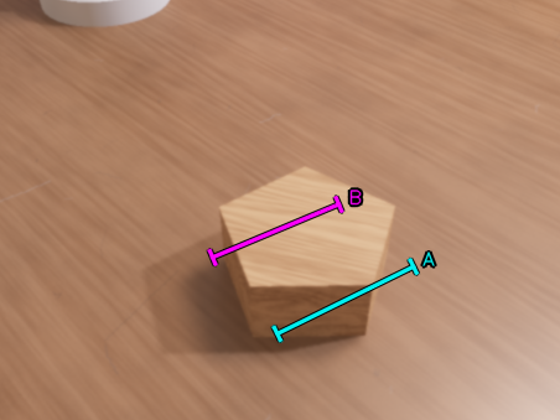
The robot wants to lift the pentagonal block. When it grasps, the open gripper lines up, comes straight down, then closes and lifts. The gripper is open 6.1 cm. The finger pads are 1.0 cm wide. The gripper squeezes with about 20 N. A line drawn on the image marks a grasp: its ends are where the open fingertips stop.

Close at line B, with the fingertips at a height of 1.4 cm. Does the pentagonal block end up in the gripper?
Yes
